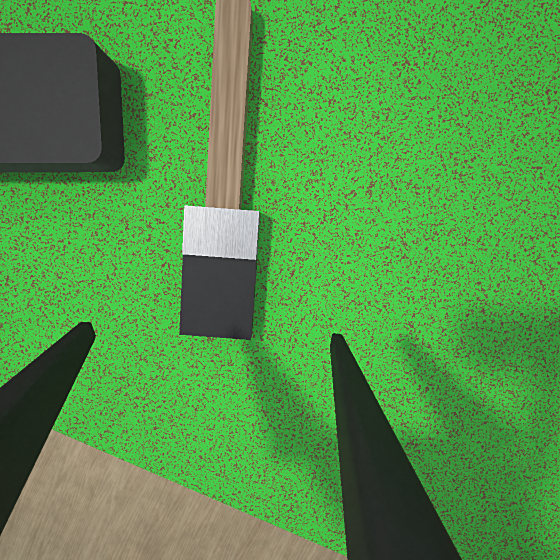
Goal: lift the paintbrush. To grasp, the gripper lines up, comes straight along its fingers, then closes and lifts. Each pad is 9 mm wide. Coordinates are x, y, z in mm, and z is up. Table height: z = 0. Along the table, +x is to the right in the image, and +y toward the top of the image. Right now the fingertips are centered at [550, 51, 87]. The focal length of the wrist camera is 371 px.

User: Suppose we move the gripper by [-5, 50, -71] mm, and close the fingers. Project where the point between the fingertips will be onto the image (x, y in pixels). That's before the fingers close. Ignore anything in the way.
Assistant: [225, 206]

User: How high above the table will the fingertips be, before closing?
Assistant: 16 mm

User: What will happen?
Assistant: The fingers miss it, and close on air.
